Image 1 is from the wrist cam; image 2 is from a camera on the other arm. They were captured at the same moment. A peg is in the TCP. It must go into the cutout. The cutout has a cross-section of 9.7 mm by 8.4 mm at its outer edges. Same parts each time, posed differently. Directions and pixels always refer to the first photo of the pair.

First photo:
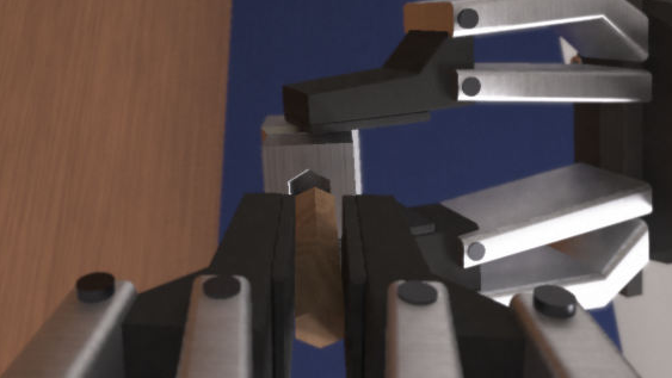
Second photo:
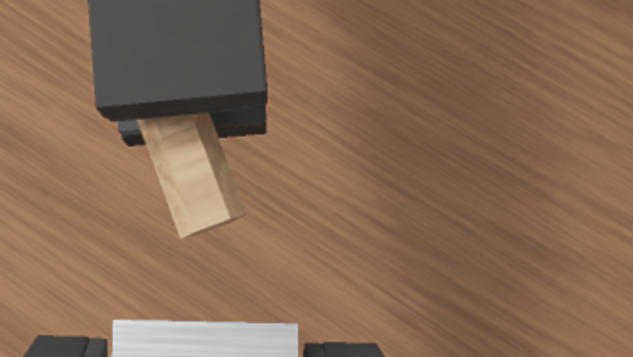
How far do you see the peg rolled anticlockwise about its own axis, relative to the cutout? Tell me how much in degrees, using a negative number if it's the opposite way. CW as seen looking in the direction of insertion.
-3
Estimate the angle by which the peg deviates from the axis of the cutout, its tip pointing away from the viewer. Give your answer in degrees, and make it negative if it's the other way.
-20
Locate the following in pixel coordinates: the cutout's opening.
(310,192)
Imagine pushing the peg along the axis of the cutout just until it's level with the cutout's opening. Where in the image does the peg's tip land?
(316,187)

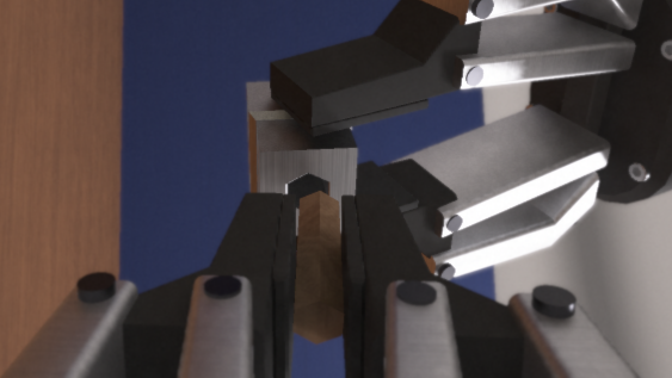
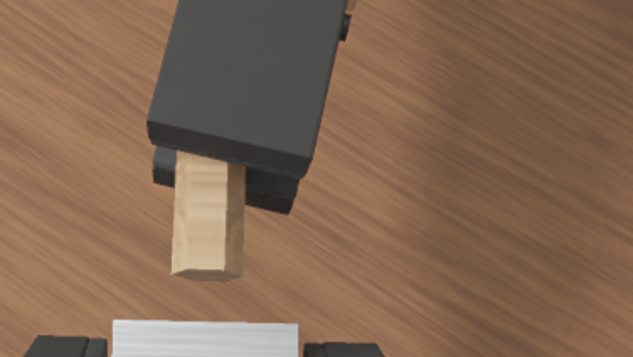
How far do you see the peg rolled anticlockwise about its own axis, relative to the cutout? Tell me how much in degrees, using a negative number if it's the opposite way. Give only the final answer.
-3
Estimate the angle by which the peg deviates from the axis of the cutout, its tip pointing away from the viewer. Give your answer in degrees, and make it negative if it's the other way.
3
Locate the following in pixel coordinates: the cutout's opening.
(307,193)
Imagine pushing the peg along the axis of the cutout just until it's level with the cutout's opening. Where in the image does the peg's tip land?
(314,192)

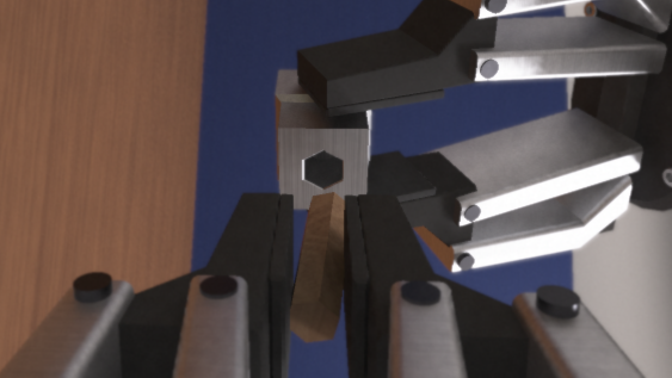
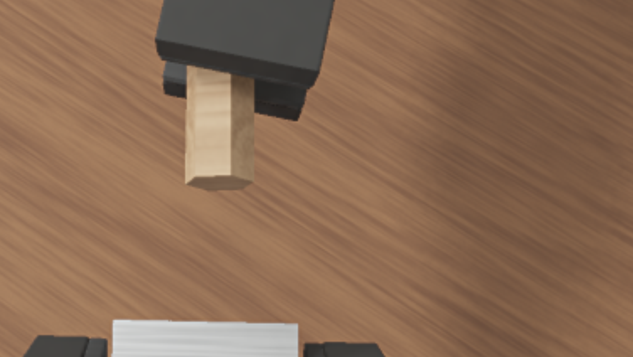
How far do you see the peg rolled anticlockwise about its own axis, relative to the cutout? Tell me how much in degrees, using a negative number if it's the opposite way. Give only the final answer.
-13
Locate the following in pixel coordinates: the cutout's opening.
(323,170)
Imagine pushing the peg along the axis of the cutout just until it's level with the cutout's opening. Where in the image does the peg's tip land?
(328,164)

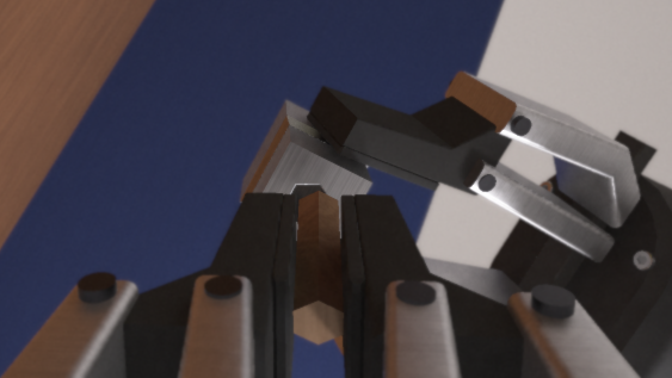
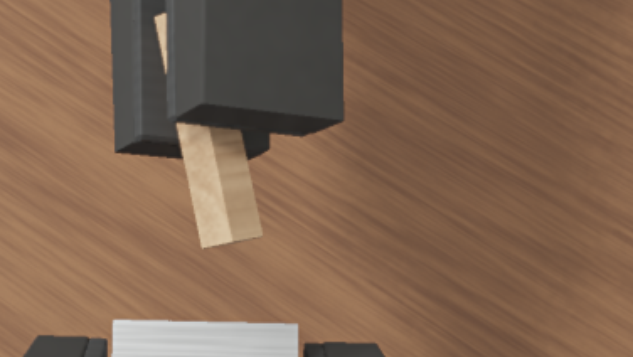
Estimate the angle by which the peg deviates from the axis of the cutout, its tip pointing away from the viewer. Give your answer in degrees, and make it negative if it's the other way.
-12
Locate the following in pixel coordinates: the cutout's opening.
(308,203)
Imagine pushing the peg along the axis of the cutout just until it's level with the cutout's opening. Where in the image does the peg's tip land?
(315,191)

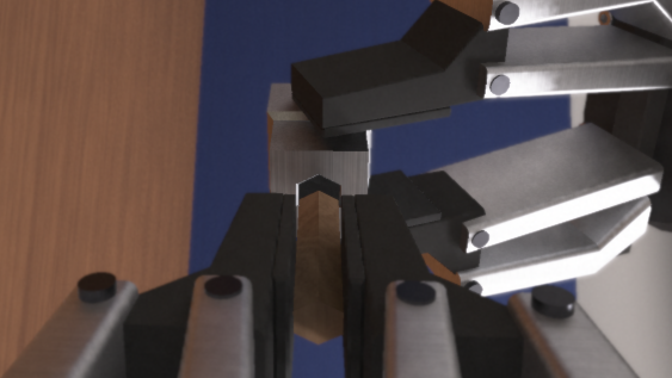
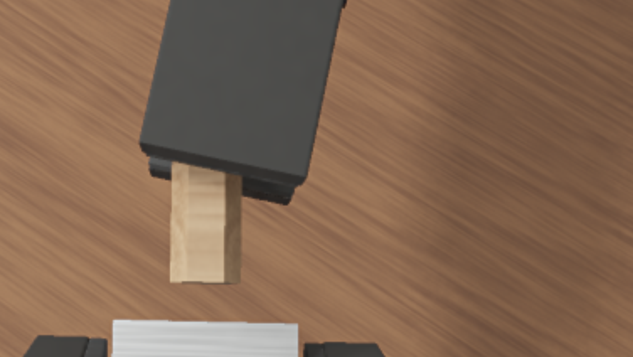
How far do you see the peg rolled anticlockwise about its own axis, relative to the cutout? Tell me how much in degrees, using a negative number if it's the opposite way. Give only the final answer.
0
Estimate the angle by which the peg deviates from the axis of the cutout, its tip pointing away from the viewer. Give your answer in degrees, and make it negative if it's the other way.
0
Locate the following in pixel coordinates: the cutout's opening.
(318,195)
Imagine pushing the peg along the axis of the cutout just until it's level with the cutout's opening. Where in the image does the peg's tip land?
(318,195)
